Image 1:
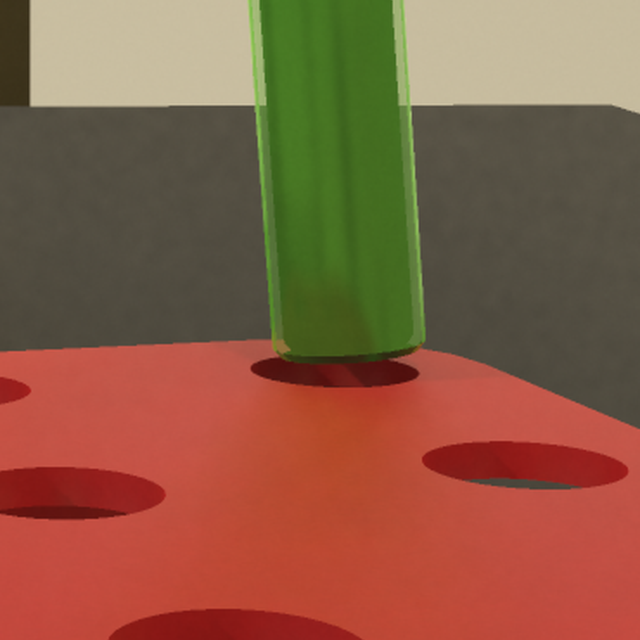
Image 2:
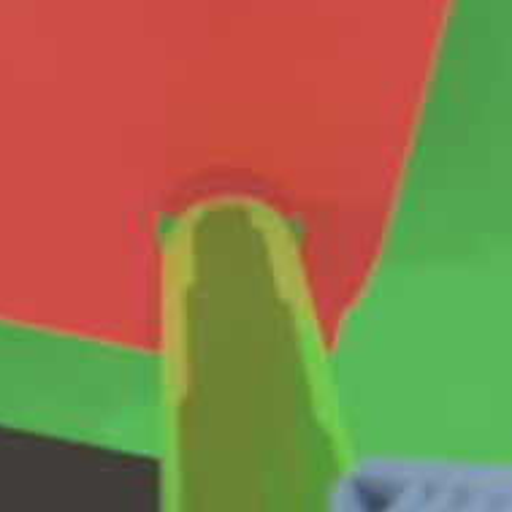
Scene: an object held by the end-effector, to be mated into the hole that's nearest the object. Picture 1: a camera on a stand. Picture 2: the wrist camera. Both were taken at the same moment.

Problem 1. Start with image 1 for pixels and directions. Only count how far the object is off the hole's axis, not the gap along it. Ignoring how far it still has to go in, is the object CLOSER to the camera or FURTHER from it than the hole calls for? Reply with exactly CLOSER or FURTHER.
FURTHER
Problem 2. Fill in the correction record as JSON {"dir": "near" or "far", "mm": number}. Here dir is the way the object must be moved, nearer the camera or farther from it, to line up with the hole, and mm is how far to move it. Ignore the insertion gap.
{"dir": "near", "mm": 1.6}
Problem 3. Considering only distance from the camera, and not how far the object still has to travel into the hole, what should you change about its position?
Move it closer to the camera
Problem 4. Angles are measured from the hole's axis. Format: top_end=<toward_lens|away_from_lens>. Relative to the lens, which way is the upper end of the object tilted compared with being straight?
top_end=away_from_lens
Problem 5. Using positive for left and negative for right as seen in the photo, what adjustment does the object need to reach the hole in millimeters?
+1.6 mm
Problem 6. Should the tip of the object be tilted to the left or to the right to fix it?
The tip should be tilted to the left.
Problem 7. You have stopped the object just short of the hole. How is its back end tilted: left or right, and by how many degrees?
Left, 5.3°
